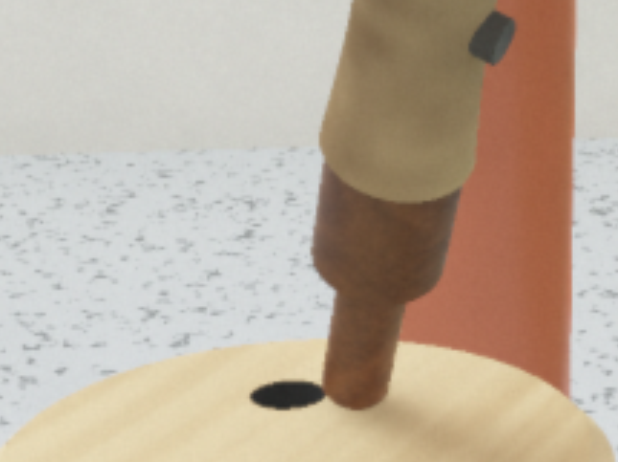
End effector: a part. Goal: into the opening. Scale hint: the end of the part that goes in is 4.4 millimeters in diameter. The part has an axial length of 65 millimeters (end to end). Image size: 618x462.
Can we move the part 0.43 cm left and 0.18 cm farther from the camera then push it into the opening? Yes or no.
No. Swing the part's rear end 7° left and 30° farther from the camera, pivoting on its tip. Then make that move, and push it straight in.
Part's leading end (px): x=355, y=384
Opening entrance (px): x=288, y=394
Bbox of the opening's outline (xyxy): [249, 380, 326, 409]
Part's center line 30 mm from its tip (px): x=414, y=59
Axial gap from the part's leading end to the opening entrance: 0.12 cm
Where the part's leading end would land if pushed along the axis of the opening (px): x=355, y=401
